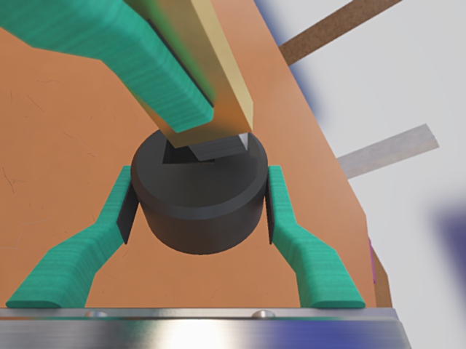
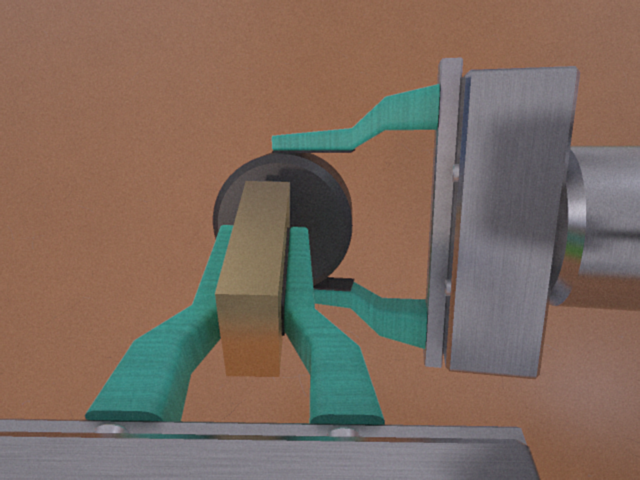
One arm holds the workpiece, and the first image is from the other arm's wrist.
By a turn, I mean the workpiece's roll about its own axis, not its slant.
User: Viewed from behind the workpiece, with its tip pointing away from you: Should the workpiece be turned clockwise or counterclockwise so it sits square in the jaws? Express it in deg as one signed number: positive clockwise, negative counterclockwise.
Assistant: 0.0
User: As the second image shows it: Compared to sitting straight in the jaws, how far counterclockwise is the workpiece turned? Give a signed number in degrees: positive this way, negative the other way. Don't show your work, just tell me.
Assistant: 0.0
